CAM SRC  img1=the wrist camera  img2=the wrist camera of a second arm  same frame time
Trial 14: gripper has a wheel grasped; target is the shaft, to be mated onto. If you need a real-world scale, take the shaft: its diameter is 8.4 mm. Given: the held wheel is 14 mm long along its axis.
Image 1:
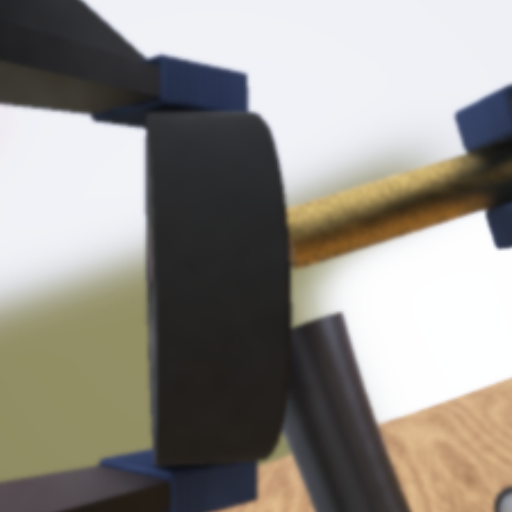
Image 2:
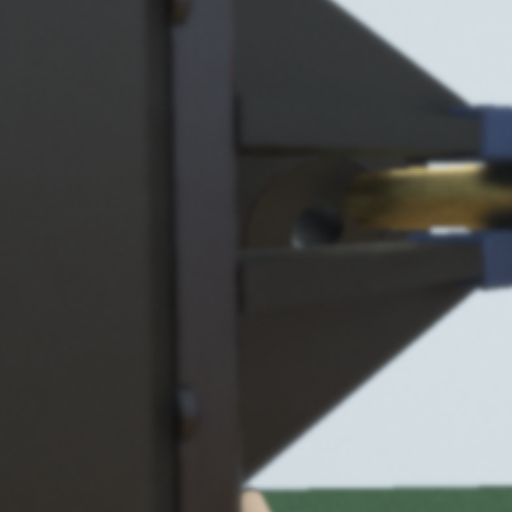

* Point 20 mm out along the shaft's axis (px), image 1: (146,284)
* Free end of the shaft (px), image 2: (370,200)
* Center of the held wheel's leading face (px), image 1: (260,285)
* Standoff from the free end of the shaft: 6.0 mm
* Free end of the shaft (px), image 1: (286,240)
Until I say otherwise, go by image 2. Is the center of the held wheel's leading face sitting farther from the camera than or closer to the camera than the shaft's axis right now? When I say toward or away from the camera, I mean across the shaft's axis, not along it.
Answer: Closer
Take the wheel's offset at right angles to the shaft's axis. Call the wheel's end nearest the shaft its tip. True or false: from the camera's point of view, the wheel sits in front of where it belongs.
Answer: True
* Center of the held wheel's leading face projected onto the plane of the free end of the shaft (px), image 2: (337,231)
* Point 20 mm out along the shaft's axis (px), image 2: (308,201)
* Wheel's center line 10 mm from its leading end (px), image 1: (183,287)
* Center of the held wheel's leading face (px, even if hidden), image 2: (318,231)
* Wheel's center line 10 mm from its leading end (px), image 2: (288,213)
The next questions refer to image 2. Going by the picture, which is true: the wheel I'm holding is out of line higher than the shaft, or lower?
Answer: lower
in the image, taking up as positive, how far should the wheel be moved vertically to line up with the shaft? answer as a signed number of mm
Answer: +4.8 mm
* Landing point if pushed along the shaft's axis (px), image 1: (304,272)
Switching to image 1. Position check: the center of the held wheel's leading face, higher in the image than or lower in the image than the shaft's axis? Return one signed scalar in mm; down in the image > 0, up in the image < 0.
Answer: 4.7
